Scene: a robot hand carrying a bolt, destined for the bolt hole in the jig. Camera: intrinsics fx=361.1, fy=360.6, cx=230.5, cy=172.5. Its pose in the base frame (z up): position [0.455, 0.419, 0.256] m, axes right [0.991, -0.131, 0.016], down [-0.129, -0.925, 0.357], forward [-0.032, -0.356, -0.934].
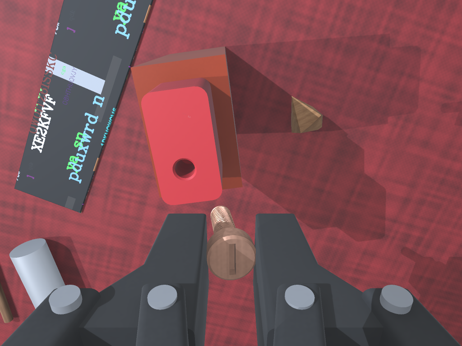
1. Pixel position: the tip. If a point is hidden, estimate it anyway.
(220, 214)
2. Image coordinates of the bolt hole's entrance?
(184, 169)
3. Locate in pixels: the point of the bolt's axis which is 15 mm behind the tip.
(226, 238)
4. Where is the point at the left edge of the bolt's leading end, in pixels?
(210, 213)
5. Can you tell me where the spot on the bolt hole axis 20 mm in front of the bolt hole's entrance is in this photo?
(177, 195)
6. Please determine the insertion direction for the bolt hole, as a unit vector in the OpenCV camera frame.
[-0.02, -0.36, 0.93]
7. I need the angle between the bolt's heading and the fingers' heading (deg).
14°
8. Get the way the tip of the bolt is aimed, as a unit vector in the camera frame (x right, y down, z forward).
[-0.13, -0.29, 0.95]
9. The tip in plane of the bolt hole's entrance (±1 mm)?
no
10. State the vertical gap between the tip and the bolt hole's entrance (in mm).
15 mm
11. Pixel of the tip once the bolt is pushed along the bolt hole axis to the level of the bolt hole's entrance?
(220, 193)
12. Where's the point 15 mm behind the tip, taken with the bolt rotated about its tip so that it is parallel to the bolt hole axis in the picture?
(219, 242)
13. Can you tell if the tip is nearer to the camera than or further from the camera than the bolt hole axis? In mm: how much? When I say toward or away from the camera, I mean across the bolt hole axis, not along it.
further, 6 mm
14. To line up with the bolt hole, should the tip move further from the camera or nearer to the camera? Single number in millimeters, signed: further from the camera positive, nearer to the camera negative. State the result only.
-6
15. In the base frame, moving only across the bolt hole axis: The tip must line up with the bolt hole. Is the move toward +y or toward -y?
+y
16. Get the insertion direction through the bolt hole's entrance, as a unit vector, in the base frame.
[0.00, 0.00, -1.00]
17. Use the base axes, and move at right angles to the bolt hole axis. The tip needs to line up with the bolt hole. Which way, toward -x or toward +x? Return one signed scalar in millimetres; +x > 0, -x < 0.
-10
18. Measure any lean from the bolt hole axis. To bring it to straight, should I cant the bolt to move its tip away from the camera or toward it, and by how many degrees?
Tip toward the camera, 5°
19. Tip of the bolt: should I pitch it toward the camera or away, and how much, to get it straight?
Toward, 5°
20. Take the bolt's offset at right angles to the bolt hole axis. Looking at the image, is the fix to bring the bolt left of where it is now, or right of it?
The fix is to bring it left.
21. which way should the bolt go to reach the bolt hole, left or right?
left
